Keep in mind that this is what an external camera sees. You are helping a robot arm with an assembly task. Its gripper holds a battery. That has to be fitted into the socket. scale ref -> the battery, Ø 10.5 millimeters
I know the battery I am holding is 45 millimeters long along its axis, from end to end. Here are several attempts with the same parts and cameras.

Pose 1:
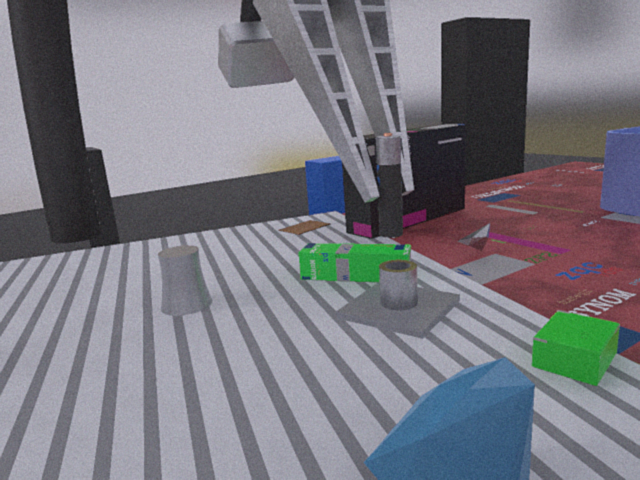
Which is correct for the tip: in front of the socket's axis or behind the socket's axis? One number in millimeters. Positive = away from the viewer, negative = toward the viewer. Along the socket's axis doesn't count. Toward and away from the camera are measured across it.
-2
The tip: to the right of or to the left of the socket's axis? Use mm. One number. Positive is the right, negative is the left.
-3

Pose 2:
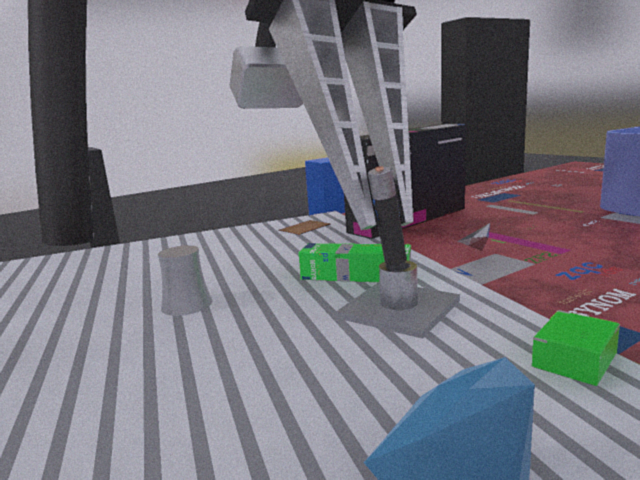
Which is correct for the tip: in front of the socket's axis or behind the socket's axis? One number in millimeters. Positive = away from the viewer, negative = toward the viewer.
1
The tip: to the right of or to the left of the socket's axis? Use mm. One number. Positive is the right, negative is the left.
-1

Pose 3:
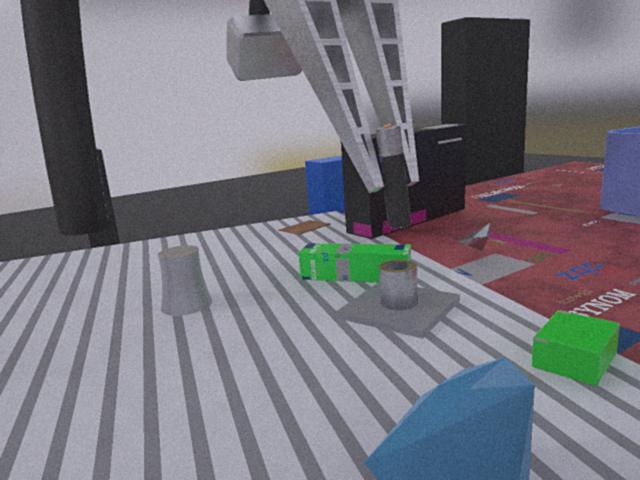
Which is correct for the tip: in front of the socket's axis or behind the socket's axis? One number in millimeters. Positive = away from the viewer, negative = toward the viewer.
1
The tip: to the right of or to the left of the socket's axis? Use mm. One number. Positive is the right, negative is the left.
1

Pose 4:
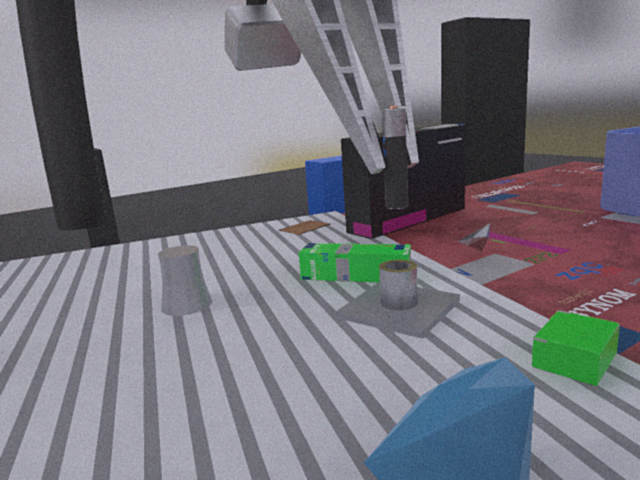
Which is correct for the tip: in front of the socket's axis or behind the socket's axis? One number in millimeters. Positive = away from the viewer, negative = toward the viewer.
8
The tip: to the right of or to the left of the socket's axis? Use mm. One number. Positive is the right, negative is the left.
0

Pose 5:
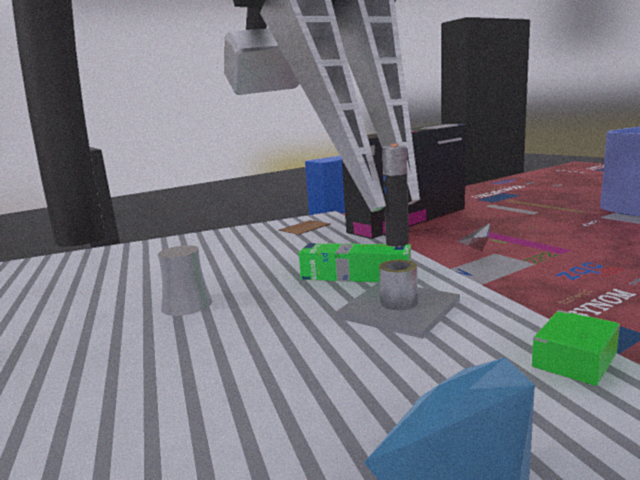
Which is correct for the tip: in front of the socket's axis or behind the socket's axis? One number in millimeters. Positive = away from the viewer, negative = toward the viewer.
0
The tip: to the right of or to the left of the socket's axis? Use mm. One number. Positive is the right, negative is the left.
0

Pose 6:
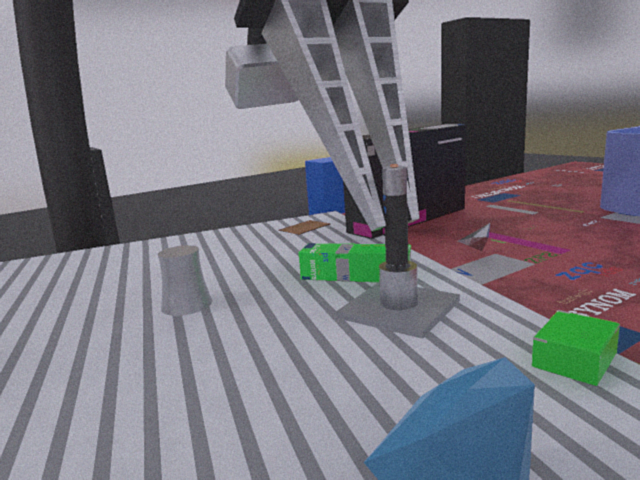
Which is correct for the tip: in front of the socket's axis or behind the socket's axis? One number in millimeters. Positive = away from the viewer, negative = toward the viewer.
0
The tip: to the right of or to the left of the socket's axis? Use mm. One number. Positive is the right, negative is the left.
0

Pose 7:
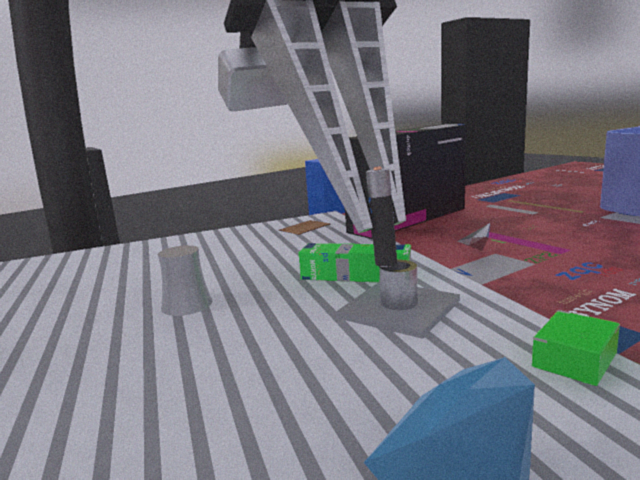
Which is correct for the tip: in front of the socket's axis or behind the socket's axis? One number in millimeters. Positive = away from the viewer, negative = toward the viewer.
1
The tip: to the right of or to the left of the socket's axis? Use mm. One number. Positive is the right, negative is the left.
-5

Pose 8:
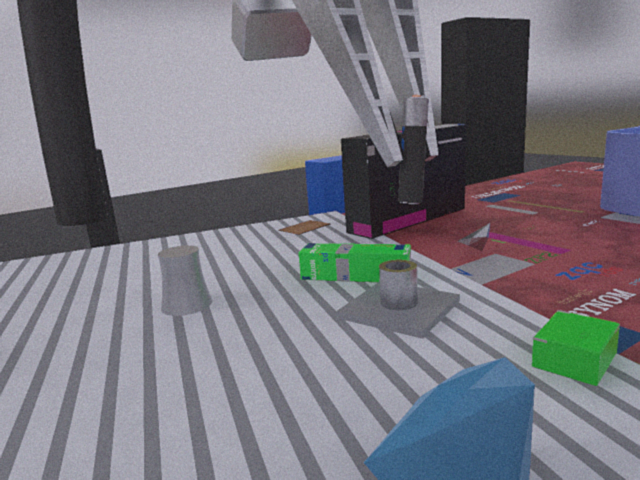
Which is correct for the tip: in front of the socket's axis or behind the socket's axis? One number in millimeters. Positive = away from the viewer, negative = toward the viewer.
-3
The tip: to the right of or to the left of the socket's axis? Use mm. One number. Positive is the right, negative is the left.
6
